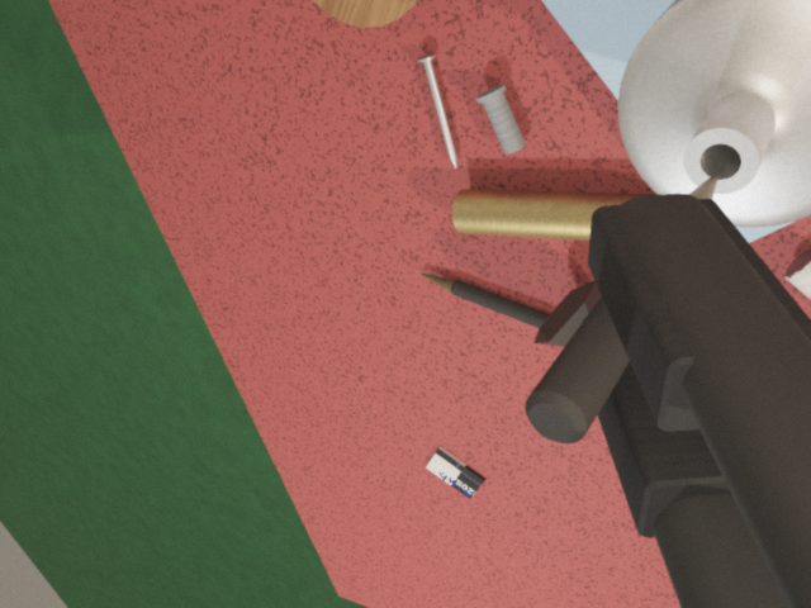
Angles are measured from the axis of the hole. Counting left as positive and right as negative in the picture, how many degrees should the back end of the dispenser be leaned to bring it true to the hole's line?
-3°
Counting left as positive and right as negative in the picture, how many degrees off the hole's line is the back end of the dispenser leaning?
3°
